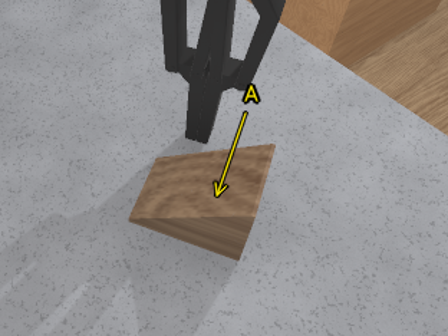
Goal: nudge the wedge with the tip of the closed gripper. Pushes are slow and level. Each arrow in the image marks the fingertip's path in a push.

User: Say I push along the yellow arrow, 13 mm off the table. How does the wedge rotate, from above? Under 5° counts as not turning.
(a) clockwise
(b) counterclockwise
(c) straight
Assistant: c
